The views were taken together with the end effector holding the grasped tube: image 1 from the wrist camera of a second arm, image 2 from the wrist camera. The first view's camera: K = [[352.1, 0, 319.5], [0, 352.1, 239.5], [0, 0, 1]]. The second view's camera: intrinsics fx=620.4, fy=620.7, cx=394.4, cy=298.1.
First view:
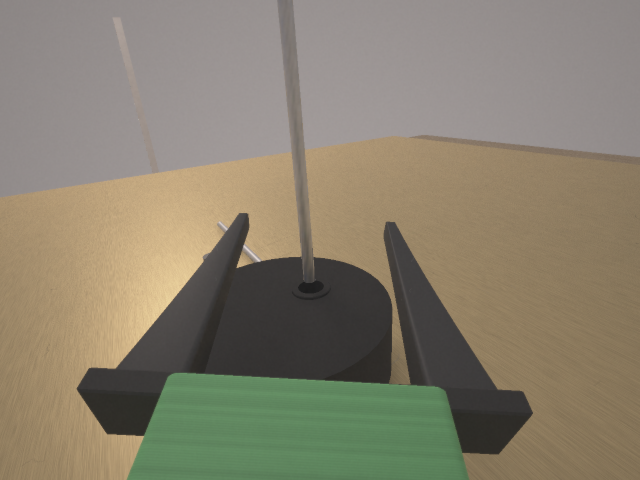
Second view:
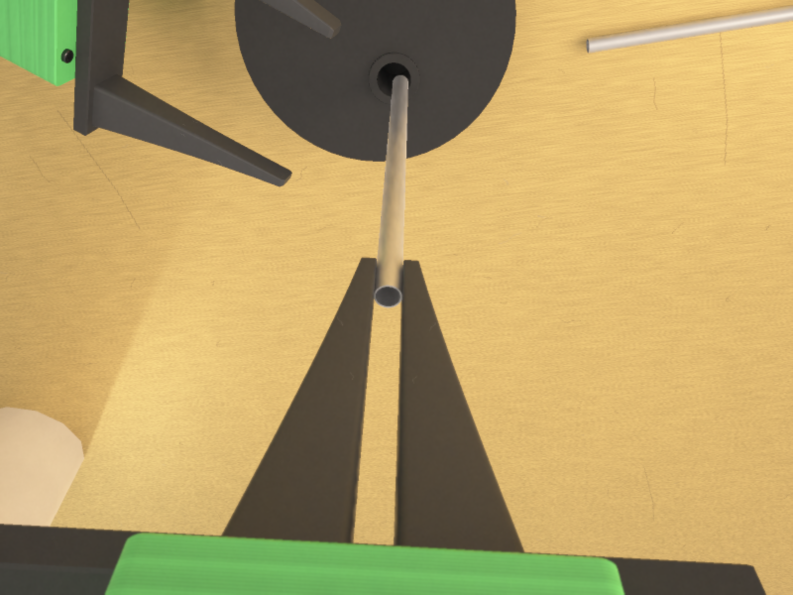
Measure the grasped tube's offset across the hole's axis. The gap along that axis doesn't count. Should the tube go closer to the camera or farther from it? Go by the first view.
Closer
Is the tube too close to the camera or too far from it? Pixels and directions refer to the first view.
Too far
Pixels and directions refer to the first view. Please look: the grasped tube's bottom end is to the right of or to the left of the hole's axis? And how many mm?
0.5 mm left
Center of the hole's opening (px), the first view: (311, 286)
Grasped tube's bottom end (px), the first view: (309, 280)
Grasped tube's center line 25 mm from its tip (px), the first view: (305, 239)
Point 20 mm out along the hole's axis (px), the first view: (308, 254)
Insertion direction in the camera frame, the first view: [0.07, 0.91, 0.40]
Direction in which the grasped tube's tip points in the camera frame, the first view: [0.06, 0.91, 0.40]
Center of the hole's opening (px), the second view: (393, 80)
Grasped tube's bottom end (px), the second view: (400, 83)
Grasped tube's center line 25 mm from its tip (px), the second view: (399, 104)
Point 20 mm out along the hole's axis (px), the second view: (392, 96)
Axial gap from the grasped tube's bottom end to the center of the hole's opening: 2.6 mm
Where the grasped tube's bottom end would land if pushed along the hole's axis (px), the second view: (400, 81)
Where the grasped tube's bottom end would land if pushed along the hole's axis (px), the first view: (309, 284)
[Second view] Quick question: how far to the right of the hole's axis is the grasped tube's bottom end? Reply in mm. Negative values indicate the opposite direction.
2.8
